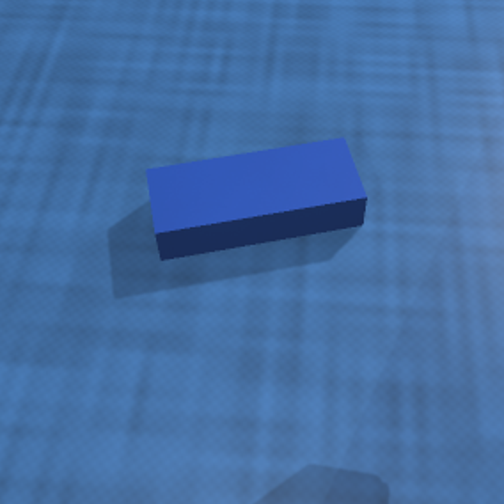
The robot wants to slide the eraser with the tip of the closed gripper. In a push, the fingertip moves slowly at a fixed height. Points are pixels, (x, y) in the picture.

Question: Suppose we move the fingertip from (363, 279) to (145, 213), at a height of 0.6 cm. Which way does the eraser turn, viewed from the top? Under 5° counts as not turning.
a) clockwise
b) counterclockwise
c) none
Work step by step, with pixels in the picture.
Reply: In the picture, it goes mostly left.
The center of mass is at (254, 197).
The push's line passes below the center of mass.
Pushing left, below the center of mass, turns it clockwise.
Answer: a
